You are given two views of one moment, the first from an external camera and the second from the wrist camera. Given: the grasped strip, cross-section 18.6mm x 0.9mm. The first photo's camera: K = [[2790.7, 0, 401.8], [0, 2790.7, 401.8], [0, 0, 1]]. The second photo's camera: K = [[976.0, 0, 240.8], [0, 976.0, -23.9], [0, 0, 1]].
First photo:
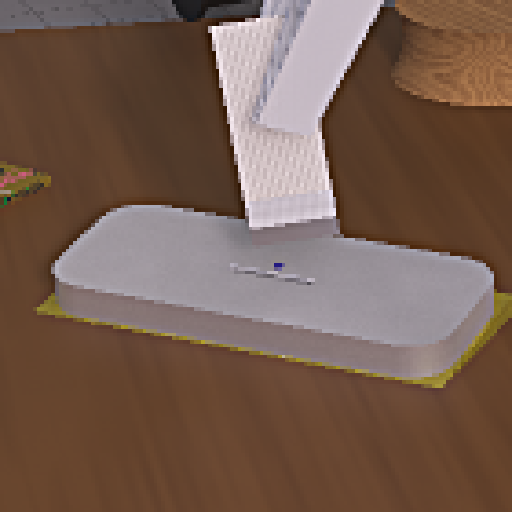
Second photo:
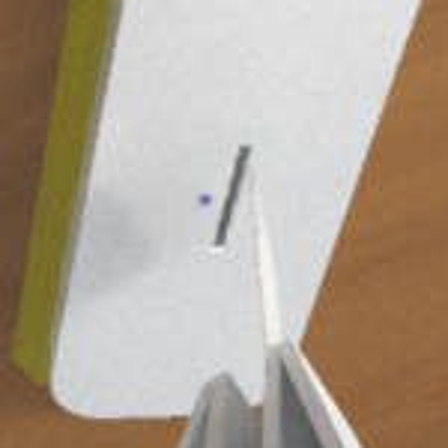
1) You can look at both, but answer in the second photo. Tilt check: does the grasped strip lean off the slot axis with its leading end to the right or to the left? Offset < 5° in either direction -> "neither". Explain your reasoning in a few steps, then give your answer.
Leading end at (259, 211)
10 mm back along its center line: (266, 276)
If it were straight, that would be at (277, 267)
The difference has a component of 13.3 px to the left
At about 8.07 px/mm, that's 13.3 / 8.07 = 1.6 mm
Its tail end leans asin(1.6 / 10) = 9° that way, so its leading end points to the right
Final answer: Right
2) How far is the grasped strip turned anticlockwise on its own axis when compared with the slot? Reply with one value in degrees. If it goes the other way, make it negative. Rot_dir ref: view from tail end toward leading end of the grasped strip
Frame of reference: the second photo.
+23
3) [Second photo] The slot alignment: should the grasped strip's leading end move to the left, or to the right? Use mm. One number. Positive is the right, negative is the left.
-3.3
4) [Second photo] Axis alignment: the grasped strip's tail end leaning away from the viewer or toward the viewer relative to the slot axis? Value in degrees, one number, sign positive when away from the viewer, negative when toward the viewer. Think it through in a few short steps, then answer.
If it were straight, the grasped strip would be seen about 45° from end-on
It's seen about 53° from end-on
Its tail end leans 53 - 45 = 8° away from the viewer, so its leading end points toward the viewer
Final answer: +8
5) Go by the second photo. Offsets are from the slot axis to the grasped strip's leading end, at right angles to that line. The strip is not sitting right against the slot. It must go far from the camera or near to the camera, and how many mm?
Far from the camera, by 6.2 mm.
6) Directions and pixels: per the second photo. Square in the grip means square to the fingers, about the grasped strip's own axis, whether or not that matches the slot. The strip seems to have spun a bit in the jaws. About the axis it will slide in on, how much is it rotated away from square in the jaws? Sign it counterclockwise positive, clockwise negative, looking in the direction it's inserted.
-19°
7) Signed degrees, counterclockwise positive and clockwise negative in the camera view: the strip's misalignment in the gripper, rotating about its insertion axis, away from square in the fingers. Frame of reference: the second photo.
-19°
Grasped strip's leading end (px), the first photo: (296, 239)
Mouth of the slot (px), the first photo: (270, 275)
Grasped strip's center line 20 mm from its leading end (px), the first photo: (279, 150)
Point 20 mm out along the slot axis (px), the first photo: (264, 192)
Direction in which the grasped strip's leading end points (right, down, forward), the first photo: [0.17, 0.91, 0.38]
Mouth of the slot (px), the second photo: (231, 199)
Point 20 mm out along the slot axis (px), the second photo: (261, 307)
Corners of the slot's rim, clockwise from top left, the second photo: (240, 146), (252, 147), (223, 249), (212, 249)
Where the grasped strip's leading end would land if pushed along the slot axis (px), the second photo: (244, 161)
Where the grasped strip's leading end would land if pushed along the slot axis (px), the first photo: (299, 281)
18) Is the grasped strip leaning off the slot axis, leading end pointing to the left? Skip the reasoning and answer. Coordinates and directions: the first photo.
No
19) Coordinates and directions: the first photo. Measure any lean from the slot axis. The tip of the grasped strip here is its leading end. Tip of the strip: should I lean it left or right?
Left.
